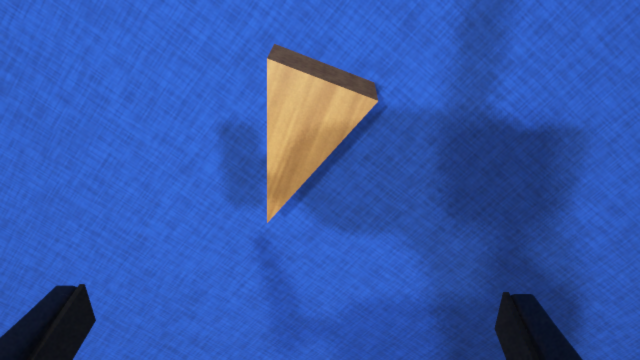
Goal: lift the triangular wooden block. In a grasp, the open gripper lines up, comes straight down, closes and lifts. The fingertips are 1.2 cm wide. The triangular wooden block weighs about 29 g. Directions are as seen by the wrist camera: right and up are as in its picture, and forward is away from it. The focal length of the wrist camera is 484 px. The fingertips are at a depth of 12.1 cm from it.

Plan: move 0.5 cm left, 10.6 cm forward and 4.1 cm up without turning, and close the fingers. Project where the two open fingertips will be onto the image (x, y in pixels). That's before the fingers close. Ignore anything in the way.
(186, 159) and (403, 161)

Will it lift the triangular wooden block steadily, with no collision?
Yes

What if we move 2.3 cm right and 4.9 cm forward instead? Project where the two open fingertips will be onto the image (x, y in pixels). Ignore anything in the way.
(222, 267) and (513, 272)

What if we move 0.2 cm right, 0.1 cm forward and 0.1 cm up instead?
(100, 297) and (505, 305)

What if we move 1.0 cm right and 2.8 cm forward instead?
(164, 279) and (495, 285)

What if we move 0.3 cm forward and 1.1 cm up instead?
(97, 256) and (493, 263)

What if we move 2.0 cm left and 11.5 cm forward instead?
(161, 243) and (369, 246)
